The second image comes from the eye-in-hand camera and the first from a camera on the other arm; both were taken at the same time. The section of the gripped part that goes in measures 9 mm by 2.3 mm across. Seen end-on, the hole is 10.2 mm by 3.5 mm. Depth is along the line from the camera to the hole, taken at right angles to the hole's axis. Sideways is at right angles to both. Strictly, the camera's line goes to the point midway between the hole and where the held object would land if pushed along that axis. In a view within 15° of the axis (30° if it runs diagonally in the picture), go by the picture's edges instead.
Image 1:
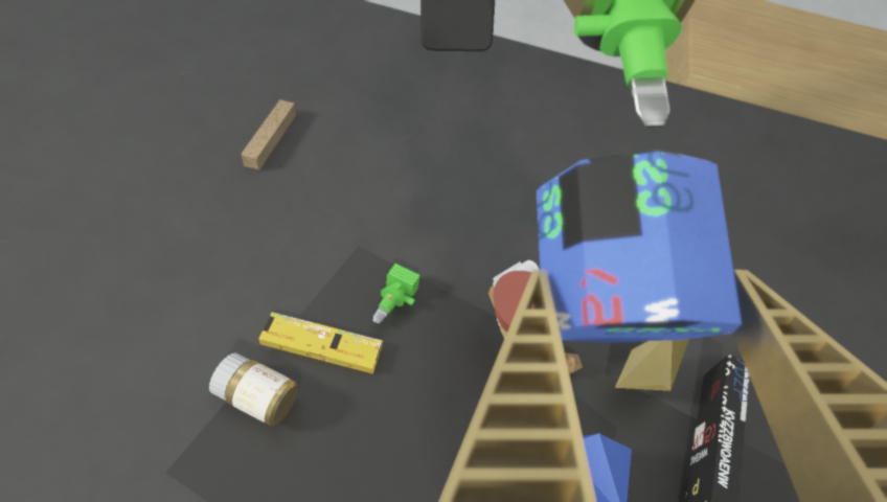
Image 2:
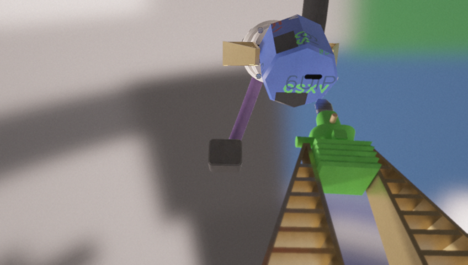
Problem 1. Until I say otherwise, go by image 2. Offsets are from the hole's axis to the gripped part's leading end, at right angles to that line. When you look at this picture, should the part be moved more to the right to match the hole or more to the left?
left

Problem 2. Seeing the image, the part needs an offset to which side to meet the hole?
The left

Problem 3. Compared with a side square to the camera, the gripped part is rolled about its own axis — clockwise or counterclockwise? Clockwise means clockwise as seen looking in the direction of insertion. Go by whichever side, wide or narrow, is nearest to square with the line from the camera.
clockwise

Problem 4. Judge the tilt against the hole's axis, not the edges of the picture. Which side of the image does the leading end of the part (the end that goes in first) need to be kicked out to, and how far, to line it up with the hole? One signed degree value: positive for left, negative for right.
2°

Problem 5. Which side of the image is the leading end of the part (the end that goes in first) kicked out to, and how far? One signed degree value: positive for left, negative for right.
-2°

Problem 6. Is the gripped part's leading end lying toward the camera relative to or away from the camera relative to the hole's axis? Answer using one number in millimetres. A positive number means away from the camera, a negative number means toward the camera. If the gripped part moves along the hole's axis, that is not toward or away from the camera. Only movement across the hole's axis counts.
+4

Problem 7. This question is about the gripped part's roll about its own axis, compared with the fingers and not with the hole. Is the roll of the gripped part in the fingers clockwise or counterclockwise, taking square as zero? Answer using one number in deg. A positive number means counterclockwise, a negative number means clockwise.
0

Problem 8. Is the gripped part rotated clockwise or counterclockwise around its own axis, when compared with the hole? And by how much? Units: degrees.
0 degrees
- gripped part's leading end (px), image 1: (654, 126)
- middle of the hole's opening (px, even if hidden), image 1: (646, 188)
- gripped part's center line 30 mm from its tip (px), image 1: (638, 28)
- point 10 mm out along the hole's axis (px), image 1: (642, 153)
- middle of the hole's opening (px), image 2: (313, 76)
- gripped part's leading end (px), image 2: (322, 99)
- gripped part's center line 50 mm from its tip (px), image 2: (342, 176)
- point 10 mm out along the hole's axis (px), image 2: (316, 87)
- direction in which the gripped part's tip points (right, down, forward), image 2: [0.05, -0.72, 0.70]
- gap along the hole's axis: 16 mm
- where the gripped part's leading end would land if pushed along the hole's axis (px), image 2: (316, 82)
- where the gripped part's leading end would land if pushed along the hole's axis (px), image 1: (661, 183)

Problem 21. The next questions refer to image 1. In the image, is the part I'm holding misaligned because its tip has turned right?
Yes

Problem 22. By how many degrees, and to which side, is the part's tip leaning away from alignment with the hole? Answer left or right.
2 degrees, right
